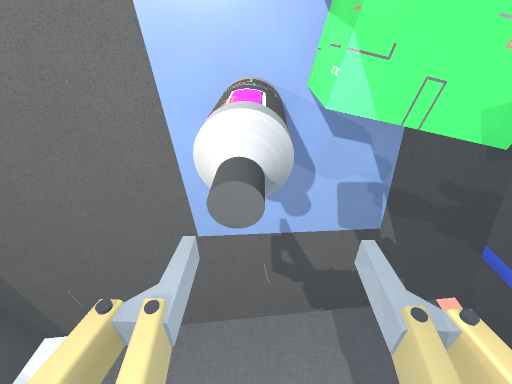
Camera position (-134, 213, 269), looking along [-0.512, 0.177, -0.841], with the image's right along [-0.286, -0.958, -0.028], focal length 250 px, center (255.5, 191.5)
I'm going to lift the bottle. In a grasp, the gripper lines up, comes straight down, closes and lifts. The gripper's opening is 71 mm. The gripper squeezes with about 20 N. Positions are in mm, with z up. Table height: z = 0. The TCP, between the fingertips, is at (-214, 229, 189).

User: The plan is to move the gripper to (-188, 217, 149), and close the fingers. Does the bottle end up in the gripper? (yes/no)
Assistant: no

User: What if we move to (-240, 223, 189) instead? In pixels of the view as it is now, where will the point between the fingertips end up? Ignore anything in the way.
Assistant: (301, 283)

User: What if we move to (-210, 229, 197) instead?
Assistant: (275, 256)

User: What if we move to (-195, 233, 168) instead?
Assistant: (258, 191)

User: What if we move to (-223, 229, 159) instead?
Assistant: (278, 221)

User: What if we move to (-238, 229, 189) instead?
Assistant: (288, 283)

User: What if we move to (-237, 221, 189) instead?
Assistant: (304, 280)
